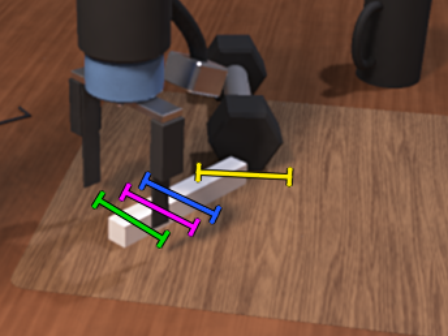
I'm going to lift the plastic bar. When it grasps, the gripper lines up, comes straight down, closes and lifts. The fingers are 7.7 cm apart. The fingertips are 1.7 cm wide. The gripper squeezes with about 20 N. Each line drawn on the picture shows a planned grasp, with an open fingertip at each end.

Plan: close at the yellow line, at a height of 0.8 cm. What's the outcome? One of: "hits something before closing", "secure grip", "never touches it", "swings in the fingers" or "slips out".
slips out
